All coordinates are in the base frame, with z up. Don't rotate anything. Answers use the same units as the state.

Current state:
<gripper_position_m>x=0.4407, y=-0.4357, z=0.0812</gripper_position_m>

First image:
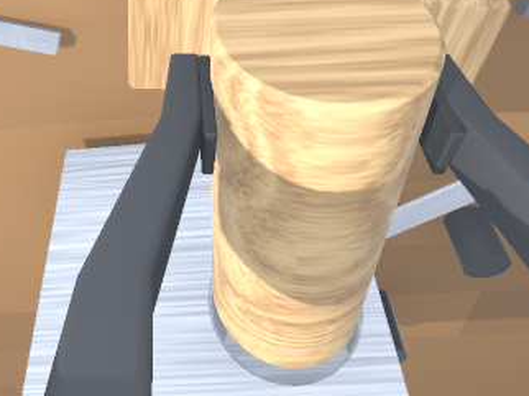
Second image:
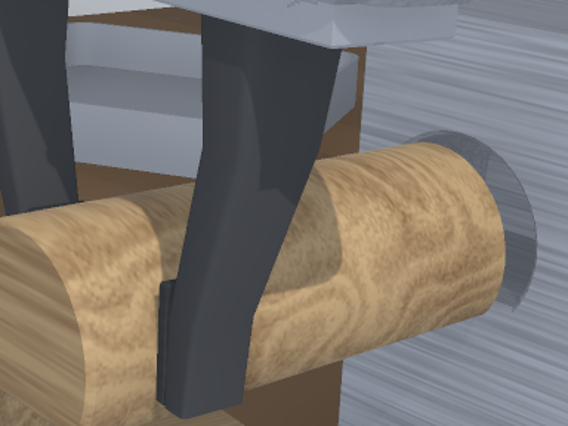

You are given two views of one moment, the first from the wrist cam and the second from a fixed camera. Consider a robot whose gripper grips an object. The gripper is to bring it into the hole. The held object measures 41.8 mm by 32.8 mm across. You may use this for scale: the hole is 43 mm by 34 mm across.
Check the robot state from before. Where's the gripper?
x=0.4407, y=-0.4357, z=0.0812
